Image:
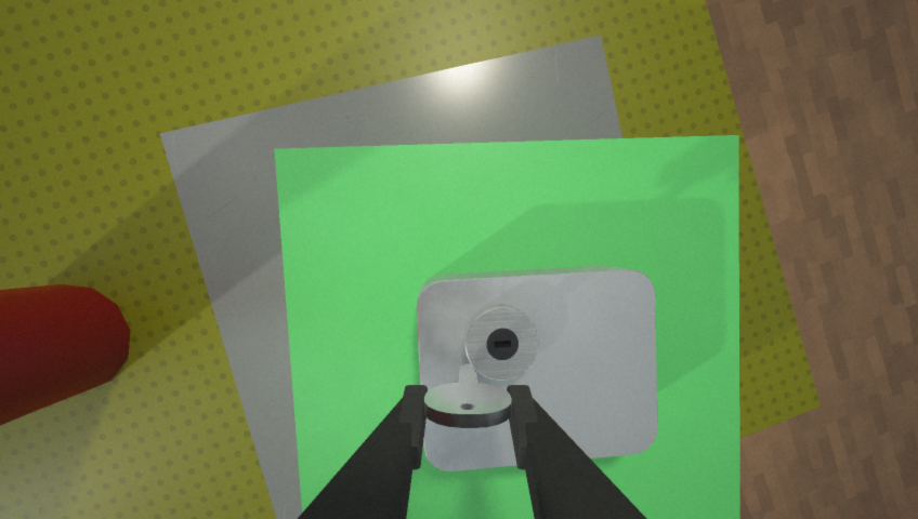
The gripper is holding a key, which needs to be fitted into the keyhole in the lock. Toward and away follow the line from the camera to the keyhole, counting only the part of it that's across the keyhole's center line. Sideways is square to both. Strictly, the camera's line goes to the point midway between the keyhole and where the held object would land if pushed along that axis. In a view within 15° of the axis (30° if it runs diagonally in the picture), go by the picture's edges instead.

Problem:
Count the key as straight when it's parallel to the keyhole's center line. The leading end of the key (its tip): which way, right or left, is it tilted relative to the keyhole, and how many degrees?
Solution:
Right, 4°
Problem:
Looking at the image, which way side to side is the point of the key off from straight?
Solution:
Right
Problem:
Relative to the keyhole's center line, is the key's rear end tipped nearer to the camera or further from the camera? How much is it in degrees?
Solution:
nearer, 6°
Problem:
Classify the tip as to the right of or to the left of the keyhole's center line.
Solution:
left
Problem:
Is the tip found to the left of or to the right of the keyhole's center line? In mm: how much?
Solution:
left, 15 mm
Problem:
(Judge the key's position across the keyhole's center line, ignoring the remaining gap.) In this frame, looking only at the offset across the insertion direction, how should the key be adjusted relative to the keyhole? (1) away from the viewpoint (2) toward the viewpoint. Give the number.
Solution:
2
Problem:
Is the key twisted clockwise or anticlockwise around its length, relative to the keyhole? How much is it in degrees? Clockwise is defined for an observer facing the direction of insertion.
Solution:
clockwise, 3°
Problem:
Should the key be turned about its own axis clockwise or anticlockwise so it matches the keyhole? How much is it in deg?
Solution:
anticlockwise, 3°
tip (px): (468, 367)
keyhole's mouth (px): (502, 344)
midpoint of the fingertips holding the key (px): (467, 395)
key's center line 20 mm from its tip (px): (468, 385)
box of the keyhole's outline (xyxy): [493, 340, 511, 348]
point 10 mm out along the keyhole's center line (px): (508, 352)
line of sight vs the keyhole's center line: 20°
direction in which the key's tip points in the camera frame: [0.04, 0.02, 1.00]
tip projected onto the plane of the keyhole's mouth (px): (468, 365)
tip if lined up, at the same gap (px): (503, 345)
